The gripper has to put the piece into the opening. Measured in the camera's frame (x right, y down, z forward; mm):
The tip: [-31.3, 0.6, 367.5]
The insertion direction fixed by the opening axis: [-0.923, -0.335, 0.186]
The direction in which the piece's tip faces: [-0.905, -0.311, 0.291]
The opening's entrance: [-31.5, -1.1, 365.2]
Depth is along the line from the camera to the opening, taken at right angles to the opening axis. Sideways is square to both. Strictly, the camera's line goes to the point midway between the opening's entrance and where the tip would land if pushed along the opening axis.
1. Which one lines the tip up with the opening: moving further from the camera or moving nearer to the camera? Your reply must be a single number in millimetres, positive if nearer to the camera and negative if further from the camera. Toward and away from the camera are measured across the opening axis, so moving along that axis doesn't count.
+2.5
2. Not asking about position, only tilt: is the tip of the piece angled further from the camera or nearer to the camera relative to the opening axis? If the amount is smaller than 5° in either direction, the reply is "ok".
further
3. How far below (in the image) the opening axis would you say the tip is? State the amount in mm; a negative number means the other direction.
+1.4
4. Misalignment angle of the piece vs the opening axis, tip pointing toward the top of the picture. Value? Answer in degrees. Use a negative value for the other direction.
-1
